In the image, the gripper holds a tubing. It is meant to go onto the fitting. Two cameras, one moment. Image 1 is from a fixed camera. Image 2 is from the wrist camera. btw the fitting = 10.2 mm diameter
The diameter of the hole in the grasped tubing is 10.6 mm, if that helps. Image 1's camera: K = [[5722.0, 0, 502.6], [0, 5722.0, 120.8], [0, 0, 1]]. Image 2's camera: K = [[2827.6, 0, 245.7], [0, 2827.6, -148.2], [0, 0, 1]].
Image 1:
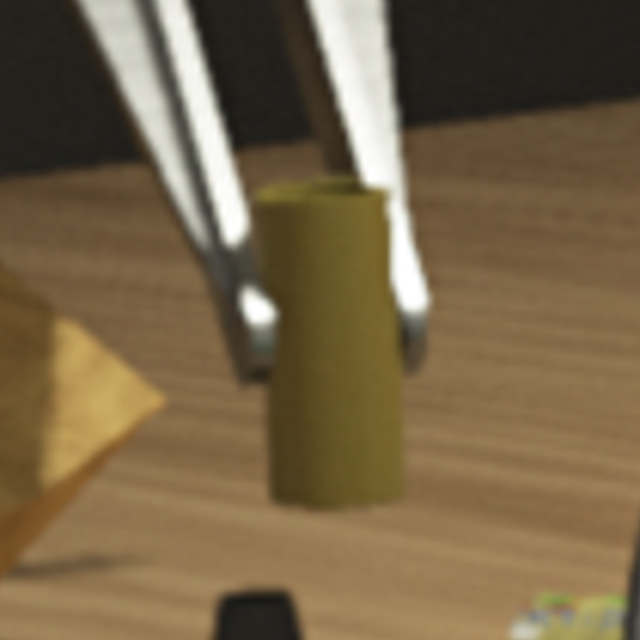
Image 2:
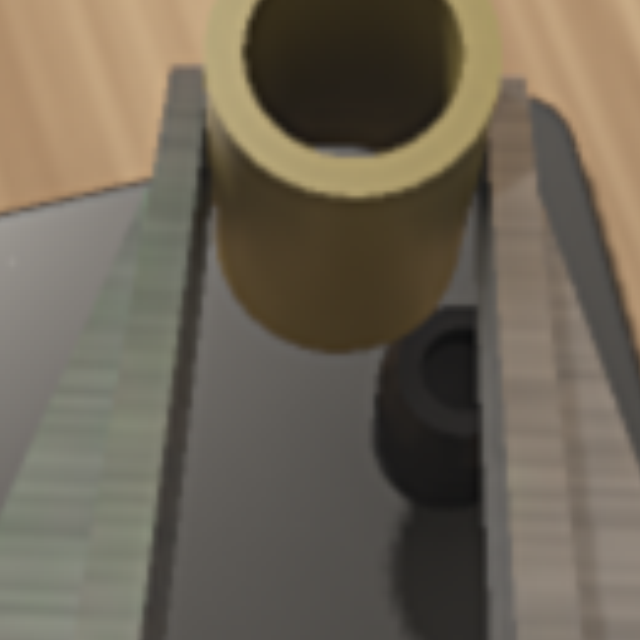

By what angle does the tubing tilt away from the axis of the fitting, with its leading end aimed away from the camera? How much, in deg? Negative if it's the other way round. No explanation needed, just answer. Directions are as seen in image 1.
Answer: 2
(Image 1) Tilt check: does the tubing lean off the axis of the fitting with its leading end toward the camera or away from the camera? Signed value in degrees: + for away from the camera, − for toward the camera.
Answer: 2
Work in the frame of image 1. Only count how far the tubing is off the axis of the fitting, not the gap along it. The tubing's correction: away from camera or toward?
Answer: Away from the camera.
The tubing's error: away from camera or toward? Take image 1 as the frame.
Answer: Toward the camera.
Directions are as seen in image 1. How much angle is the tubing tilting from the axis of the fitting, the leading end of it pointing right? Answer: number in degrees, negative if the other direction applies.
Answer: 0
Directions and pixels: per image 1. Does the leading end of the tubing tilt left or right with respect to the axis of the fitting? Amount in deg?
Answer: 0°
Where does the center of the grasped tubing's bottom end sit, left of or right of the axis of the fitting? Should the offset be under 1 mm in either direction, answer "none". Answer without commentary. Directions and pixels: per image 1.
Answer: Right
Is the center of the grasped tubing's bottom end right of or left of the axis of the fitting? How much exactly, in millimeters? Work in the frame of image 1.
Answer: Right, 9.0 mm
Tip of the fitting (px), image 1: (255, 595)
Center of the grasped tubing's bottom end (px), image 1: (338, 497)
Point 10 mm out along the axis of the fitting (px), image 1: (250, 499)
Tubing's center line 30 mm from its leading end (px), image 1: (324, 208)
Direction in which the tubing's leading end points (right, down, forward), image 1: [0.04, 0.99, 0.14]
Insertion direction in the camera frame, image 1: [0.04, 0.99, 0.10]
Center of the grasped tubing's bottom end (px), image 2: (337, 234)
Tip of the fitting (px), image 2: (463, 369)
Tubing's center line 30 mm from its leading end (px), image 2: (352, 64)
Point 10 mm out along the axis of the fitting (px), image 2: (472, 335)
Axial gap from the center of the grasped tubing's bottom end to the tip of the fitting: 10.4 mm
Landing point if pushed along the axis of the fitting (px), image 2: (336, 274)
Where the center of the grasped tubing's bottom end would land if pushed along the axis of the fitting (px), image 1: (342, 596)
